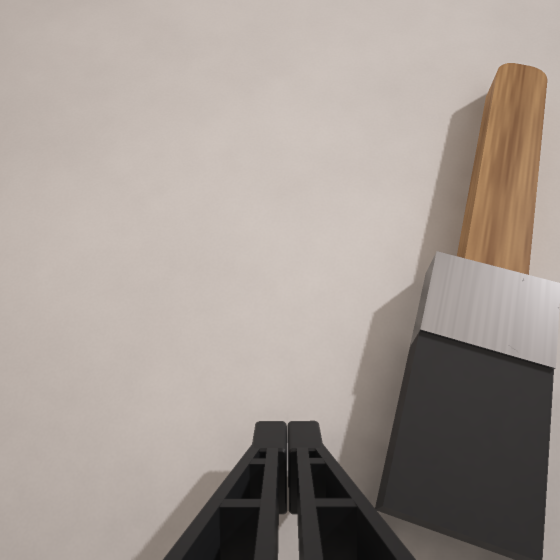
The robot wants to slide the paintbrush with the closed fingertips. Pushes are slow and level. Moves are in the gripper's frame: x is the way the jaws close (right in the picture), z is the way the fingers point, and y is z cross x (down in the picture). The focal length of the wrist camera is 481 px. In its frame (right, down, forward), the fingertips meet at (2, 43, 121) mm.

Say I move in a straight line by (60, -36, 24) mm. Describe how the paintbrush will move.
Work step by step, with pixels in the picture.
The push goes from (287, 449) to (490, 295).
In the picture, it goes mostly right.
The center of mass is at (488, 277).
The push's line passes below the center of mass.
Pushing right, below the center of mass, turns it counterclockwise.
Answer: It slides, and turns counterclockwise by about 20° (seen from above).

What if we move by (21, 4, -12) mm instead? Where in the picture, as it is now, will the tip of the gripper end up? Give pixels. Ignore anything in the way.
(381, 490)

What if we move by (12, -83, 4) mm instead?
(333, 117)
